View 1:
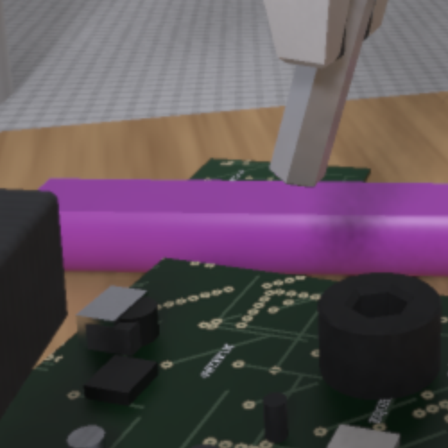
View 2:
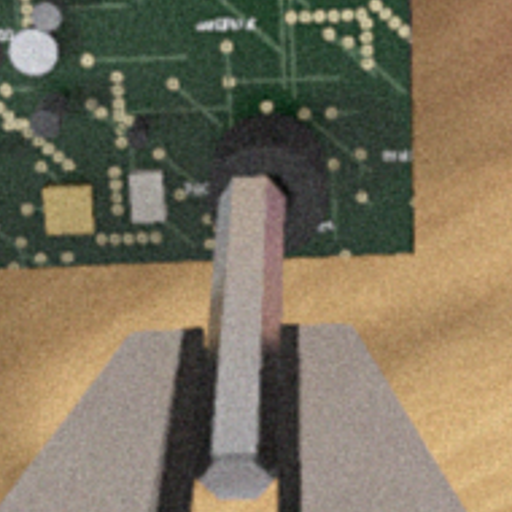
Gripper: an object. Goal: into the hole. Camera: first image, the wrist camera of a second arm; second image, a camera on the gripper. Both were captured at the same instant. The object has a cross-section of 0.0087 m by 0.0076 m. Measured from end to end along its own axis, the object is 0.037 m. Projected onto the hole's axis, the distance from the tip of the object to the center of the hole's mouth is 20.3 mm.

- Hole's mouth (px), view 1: (379, 300)
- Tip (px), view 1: (296, 175)
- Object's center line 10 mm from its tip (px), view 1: (311, 118)
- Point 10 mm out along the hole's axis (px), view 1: (379, 242)
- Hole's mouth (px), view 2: (267, 201)
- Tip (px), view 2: (251, 194)
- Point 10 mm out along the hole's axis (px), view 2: (265, 237)
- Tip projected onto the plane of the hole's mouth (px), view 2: (257, 126)
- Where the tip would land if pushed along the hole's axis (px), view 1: (300, 292)
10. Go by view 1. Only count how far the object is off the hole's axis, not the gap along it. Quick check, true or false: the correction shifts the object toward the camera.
True
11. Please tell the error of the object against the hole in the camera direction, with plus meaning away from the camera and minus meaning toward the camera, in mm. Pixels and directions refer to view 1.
+4 mm
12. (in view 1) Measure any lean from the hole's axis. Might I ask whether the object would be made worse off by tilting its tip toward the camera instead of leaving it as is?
No
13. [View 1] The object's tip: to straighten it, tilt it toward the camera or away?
Toward, by 7°.
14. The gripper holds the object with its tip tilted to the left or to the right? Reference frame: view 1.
The tip is tilted to the left.
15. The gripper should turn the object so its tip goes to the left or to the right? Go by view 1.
So the tip goes to the right.
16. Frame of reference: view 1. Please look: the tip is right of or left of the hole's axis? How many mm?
13 mm left
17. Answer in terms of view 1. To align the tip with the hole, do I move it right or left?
Right
